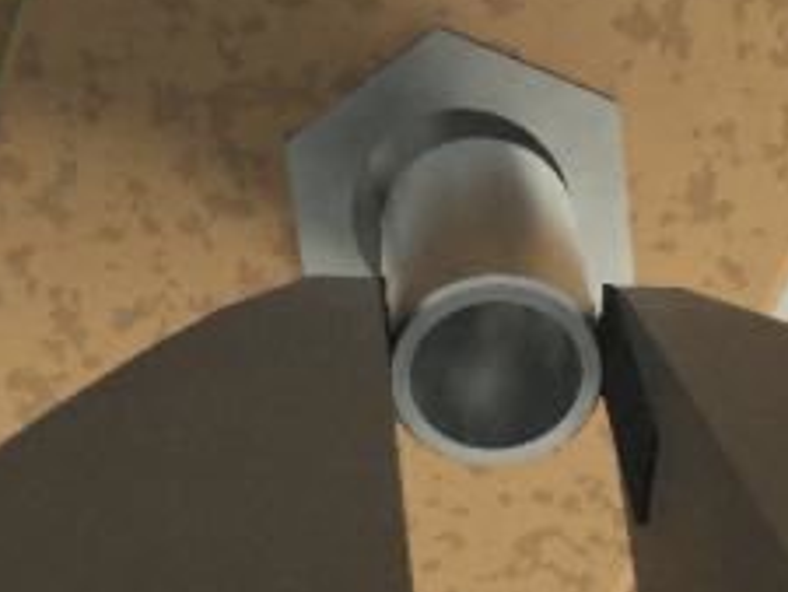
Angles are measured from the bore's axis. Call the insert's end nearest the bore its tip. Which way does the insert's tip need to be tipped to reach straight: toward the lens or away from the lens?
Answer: Away from the lens, by 10.2°.
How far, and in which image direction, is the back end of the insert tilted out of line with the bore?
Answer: 3.8° to the right
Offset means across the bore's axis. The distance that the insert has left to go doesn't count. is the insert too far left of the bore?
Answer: no
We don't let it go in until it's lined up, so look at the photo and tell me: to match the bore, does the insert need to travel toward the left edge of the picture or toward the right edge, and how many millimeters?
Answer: Toward the left edge, 1.2 mm
